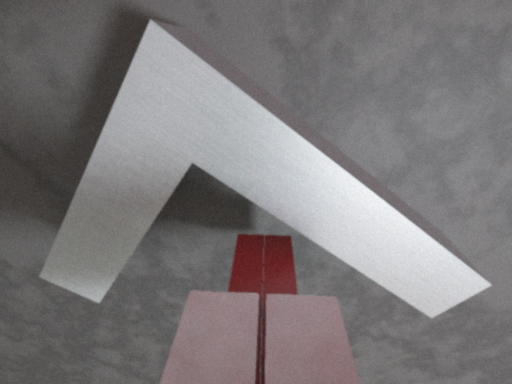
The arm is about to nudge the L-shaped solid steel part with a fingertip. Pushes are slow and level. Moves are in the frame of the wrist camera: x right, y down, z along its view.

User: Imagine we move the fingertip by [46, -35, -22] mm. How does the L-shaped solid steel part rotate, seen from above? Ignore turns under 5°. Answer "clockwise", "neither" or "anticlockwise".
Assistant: anticlockwise

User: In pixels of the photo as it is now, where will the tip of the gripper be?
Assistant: [395, 165]

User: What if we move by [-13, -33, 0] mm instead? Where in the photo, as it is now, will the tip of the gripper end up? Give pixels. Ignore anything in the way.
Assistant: [234, 175]

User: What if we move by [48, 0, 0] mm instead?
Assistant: [373, 251]

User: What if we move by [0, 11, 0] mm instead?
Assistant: [263, 276]
